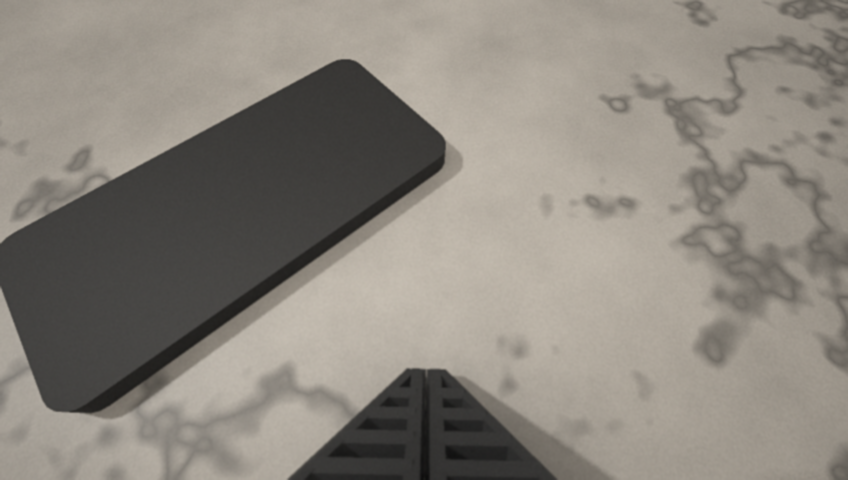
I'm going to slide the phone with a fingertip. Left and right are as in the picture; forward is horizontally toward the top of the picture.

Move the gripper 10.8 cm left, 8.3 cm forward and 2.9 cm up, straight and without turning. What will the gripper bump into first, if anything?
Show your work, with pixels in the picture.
Path of the gripper's tip: [426, 376] to [73, 77]
Height above the table: 0.4 cm to 3.3 cm
Nothing is in the way.
Answer: Nothing
